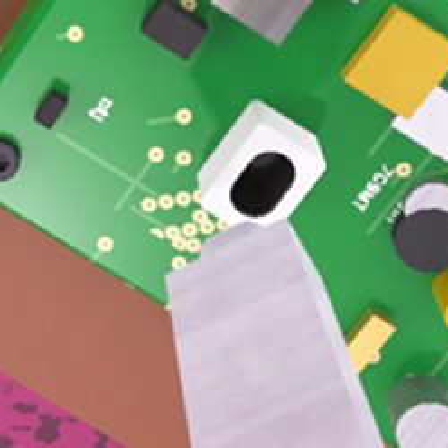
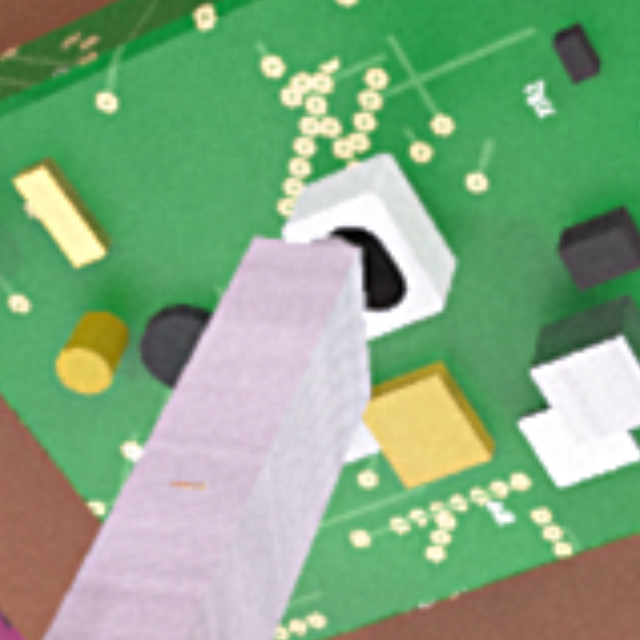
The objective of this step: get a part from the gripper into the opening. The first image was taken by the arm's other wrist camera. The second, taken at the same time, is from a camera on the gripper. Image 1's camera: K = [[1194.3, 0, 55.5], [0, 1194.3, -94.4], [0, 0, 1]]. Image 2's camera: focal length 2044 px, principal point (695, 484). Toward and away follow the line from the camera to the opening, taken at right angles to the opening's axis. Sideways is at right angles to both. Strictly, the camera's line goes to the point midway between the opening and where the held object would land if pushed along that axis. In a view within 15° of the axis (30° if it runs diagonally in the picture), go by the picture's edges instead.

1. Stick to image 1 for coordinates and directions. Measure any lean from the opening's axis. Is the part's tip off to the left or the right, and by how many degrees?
The left, 3°
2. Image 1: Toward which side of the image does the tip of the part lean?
Left
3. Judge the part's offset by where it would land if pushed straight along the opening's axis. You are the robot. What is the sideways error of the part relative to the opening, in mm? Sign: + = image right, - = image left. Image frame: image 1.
-3.9 mm
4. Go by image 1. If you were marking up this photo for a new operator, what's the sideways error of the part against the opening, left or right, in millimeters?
Left, 3.9 mm
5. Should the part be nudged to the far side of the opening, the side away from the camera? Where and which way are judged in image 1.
No
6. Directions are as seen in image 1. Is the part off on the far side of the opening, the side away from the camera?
Yes
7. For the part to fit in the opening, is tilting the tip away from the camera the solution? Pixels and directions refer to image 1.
Yes
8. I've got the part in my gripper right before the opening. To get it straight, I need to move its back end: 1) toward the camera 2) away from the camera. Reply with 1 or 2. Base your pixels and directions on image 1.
1
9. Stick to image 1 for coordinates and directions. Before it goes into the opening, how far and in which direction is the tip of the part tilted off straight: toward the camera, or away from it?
2° toward the camera
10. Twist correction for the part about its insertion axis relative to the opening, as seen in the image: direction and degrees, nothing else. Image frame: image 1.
counterclockwise 28°
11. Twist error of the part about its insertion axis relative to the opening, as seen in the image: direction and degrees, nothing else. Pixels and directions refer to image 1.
clockwise 28°
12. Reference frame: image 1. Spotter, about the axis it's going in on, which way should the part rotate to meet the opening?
Counterclockwise
